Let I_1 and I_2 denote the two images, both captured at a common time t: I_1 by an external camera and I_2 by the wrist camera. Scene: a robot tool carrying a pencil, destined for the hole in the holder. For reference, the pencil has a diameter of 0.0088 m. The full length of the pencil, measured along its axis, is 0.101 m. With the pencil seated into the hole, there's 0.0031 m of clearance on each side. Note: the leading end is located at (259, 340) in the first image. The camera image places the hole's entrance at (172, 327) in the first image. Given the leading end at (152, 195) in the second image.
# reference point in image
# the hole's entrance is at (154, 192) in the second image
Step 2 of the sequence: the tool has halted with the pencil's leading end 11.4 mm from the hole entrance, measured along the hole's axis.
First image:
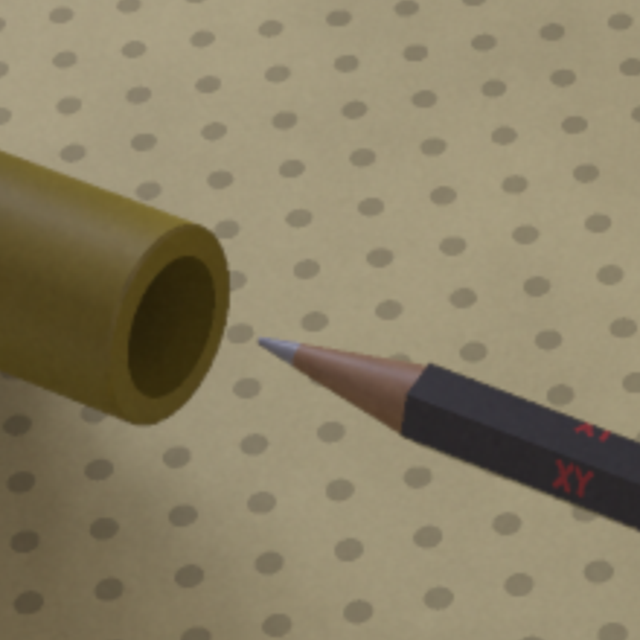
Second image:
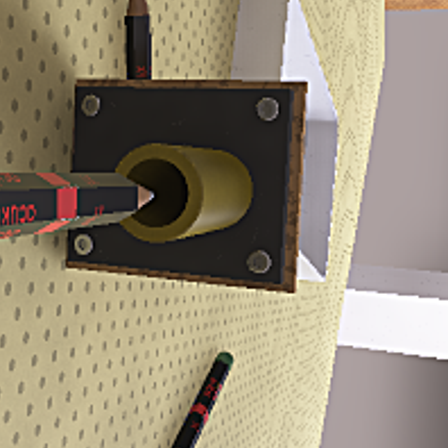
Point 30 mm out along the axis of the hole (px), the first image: (422, 425)
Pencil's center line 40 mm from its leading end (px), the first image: (609, 476)
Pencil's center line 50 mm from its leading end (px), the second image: (44, 202)
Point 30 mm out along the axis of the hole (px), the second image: (103, 196)
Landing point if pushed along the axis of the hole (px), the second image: (169, 194)
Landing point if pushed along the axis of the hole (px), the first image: (166, 304)

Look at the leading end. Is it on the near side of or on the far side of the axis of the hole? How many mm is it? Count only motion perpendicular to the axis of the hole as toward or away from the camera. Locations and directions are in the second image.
Near side, 3.2 mm

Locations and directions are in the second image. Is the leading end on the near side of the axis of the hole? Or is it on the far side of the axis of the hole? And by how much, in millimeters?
Near side, 3.2 mm
